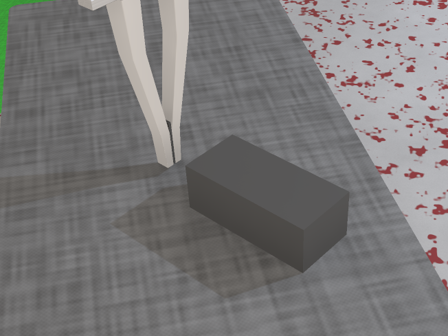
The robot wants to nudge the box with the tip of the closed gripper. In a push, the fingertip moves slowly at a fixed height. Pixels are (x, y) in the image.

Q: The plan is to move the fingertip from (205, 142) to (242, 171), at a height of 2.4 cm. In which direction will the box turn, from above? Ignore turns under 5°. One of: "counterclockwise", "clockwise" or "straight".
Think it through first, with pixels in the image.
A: In the image, it goes mostly right.
The center of mass is at (265, 199). Projected to the push's height, it's at (265, 189).
The push's line passes through the center of mass.
Pushing right, through the center of mass, slides it with almost no turn.
Answer: straight
